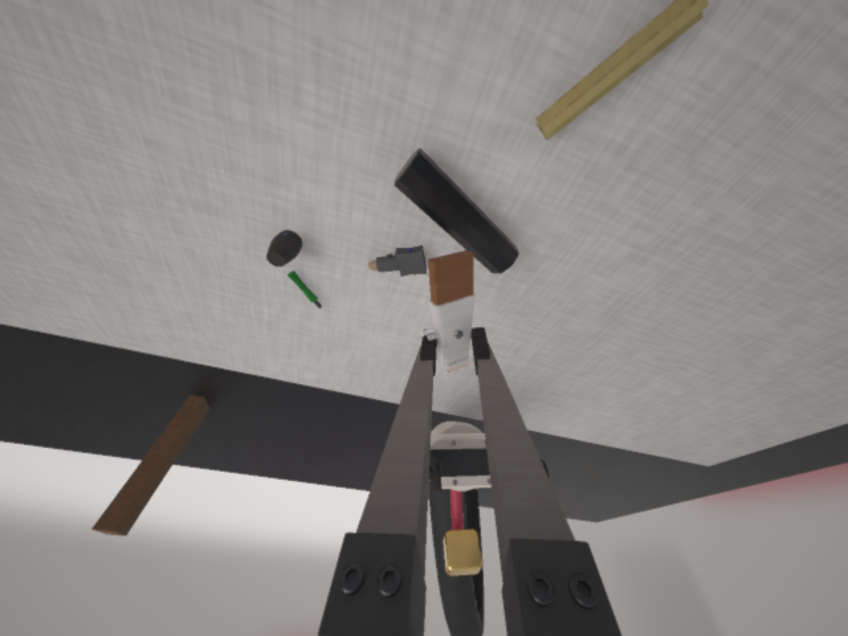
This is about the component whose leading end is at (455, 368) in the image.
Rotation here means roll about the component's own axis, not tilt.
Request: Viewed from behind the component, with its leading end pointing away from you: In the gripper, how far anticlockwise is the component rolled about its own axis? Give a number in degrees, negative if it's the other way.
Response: 30

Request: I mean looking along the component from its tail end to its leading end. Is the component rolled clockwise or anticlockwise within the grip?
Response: Anticlockwise
